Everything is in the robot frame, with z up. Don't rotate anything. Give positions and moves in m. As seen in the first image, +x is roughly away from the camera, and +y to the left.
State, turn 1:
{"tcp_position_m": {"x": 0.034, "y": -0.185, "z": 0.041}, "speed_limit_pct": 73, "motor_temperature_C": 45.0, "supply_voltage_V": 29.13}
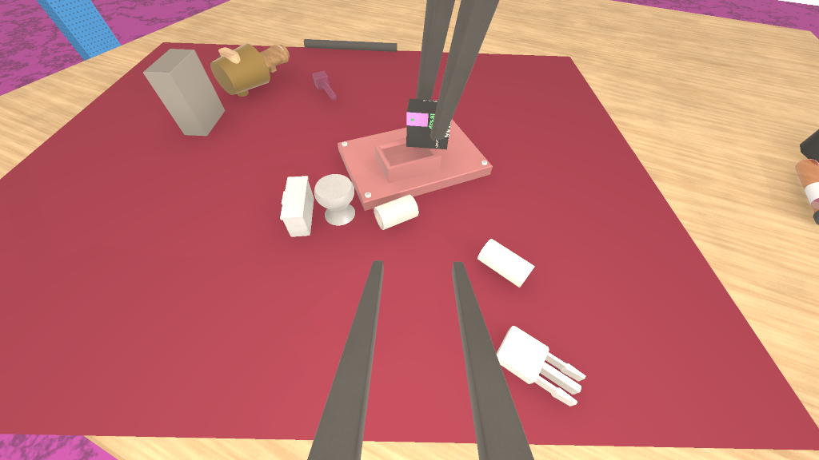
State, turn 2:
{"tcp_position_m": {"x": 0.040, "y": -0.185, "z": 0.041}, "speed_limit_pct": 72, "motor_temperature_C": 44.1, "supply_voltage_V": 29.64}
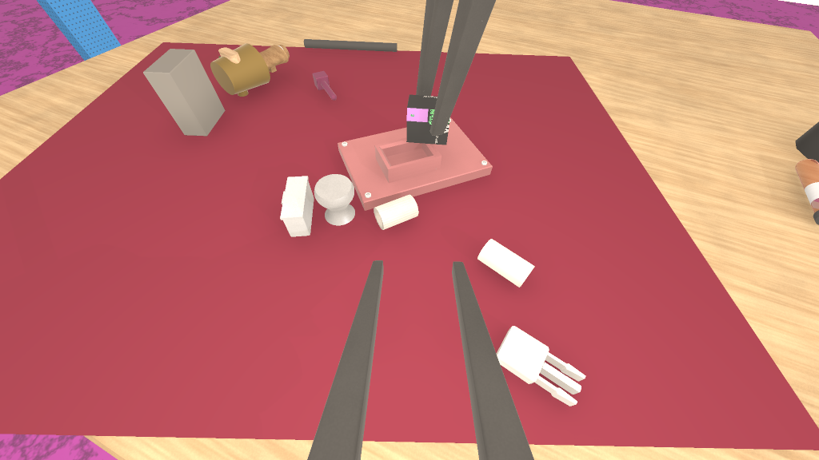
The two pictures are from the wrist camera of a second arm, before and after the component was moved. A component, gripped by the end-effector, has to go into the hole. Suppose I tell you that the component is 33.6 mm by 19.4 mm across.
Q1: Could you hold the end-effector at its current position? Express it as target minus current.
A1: {"x": 0.000, "y": 0.000, "z": 0.000}

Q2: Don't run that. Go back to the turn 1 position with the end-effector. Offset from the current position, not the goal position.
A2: {"x": -0.006, "y": 0.000, "z": 0.000}
